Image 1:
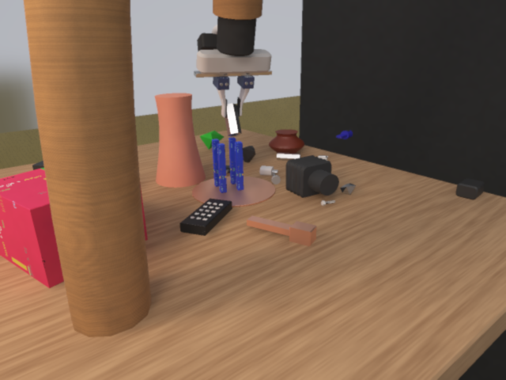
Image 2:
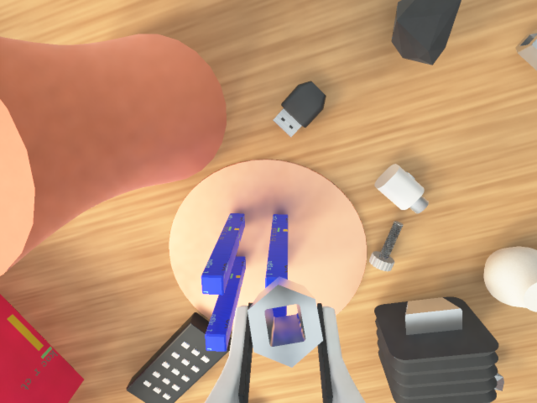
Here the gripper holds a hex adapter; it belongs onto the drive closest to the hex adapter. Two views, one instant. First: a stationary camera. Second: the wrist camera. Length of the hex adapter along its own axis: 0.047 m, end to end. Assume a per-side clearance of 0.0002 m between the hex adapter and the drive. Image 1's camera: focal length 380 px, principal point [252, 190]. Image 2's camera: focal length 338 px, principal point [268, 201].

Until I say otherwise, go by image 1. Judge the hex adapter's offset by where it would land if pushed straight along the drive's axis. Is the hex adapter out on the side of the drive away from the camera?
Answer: No
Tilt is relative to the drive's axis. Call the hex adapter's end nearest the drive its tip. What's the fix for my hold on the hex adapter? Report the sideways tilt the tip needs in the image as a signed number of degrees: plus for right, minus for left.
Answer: -8°
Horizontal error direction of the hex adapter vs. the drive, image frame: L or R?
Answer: R
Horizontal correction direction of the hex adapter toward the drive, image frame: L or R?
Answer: L
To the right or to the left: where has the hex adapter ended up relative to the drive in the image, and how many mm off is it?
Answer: To the right, 4.2 mm
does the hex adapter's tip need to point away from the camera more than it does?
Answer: yes
